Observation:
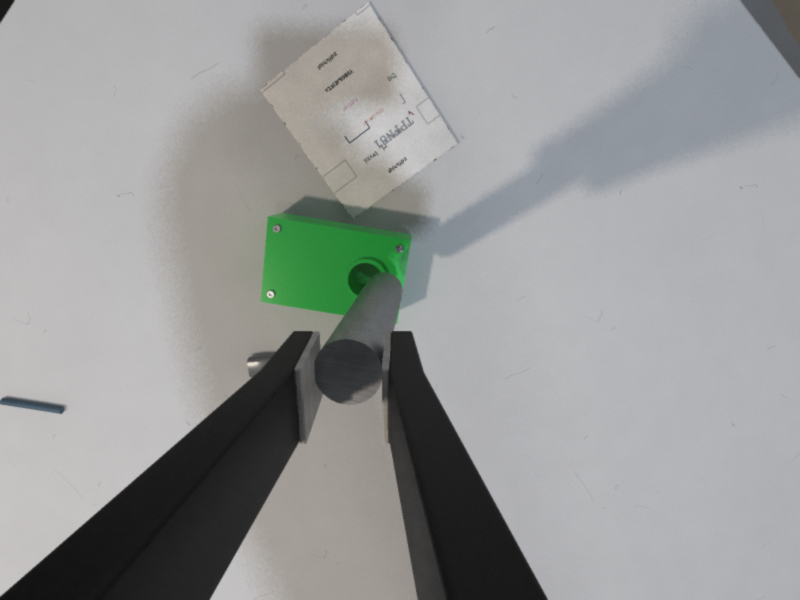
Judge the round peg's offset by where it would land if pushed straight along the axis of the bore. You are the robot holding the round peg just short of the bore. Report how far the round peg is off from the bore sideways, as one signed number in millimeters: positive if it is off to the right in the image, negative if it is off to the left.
+11.3 mm
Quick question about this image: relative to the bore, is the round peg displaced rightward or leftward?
It's displaced rightward.
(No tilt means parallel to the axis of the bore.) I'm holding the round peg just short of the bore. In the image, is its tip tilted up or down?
Down
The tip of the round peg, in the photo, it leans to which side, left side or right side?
right
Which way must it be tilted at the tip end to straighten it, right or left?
left
